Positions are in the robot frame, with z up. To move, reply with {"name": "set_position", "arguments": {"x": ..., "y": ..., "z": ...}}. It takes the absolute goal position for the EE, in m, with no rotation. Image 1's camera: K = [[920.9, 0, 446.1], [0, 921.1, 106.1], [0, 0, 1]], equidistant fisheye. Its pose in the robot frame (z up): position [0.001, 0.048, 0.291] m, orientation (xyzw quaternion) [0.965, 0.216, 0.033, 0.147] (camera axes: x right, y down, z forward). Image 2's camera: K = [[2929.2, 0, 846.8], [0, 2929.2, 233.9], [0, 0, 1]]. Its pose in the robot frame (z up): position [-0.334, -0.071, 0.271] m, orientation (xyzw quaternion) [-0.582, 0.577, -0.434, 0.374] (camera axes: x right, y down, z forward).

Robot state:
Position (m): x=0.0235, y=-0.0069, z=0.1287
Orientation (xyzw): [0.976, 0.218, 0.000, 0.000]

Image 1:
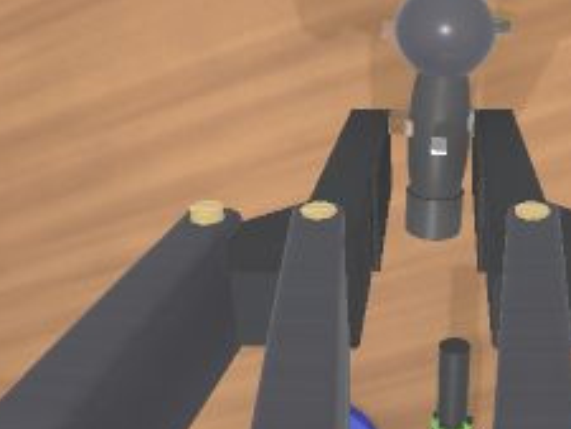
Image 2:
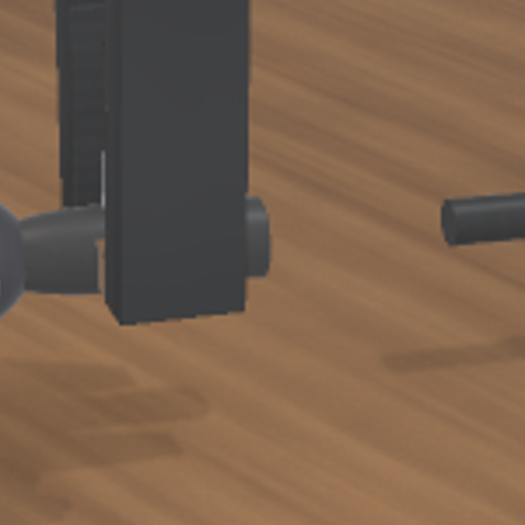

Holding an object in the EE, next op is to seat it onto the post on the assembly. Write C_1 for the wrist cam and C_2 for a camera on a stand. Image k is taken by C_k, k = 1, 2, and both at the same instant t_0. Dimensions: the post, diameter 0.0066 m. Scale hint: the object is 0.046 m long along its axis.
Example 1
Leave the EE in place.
{"name": "set_position", "arguments": {"x": 0.0235, "y": -0.0069, "z": 0.1287}}
